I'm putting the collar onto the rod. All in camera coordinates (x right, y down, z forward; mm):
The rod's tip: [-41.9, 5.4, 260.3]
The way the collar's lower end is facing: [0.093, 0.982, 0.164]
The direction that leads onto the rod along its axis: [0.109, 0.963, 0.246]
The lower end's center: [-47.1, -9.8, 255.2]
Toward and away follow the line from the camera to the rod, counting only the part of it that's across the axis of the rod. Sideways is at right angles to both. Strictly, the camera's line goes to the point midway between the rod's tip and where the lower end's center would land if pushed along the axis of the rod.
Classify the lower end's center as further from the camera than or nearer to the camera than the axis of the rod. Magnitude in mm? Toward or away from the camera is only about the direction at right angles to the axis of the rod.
0.4 mm nearer
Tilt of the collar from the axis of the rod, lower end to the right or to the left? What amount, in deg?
2° left
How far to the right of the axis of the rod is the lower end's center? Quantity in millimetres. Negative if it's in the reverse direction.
-3.6
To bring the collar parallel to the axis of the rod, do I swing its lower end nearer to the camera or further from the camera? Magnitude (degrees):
5° further
